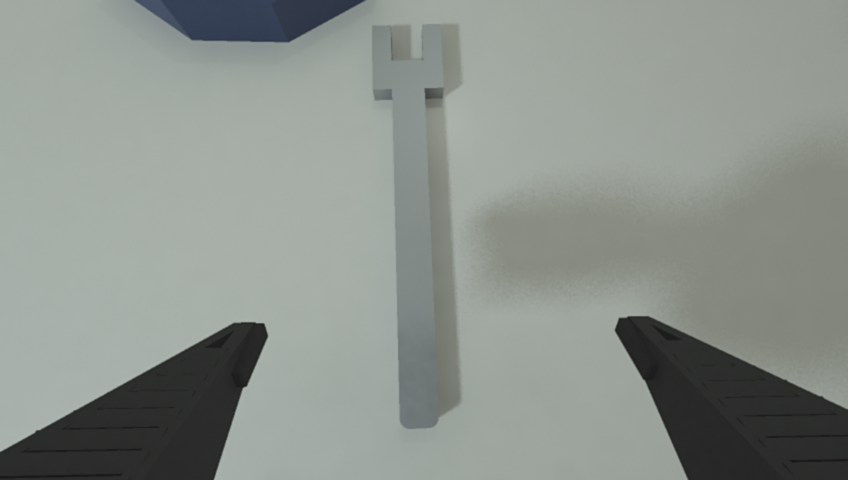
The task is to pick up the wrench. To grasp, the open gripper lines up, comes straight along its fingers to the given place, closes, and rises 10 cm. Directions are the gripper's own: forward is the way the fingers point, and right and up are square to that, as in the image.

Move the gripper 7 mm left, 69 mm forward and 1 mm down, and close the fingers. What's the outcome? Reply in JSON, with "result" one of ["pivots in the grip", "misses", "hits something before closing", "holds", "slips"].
{"result": "slips"}

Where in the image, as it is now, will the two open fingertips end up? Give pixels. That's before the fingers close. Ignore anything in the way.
(306, 201) and (520, 199)

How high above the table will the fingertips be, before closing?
9 mm
